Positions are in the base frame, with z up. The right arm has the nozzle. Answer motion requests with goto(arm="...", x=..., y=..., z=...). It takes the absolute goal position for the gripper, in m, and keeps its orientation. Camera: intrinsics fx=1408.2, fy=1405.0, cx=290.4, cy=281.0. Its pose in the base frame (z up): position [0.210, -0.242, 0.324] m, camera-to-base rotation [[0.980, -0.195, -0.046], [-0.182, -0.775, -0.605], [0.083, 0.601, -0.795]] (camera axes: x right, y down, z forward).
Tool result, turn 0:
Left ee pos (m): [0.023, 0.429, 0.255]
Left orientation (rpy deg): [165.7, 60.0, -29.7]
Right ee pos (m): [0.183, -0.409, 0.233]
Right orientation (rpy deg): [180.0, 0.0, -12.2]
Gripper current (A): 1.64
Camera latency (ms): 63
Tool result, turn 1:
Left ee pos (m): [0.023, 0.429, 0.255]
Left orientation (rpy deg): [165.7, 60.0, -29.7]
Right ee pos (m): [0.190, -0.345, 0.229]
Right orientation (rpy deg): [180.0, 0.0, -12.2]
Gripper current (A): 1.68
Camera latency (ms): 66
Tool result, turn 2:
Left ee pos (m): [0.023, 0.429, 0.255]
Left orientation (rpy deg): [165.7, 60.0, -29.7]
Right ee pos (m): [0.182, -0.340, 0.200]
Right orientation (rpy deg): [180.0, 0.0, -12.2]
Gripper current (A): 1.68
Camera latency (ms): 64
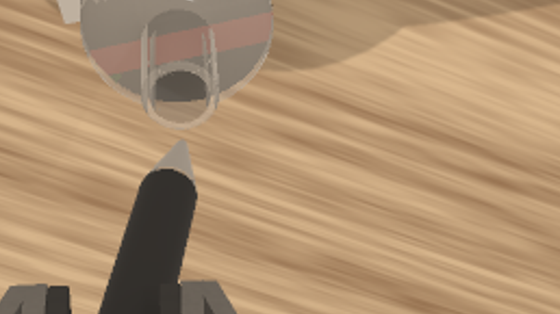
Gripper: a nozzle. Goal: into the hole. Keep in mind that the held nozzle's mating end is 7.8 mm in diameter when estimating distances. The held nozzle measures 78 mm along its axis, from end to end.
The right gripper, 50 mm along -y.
goto(arm="right", x=0.182, y=-0.390, z=0.200)
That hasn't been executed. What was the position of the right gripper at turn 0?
[0.183, -0.409, 0.233]
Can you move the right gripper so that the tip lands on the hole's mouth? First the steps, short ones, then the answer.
Now at [0.182, -0.340, 0.200]
Move by [0.000, 0.001, -0.012]
x: 0.182 + 0.000 = 0.182
y: -0.340 + 0.001 = -0.339
z: 0.200 - 0.012 = 0.188
=> goto(arm="right", x=0.182, y=-0.339, z=0.188)
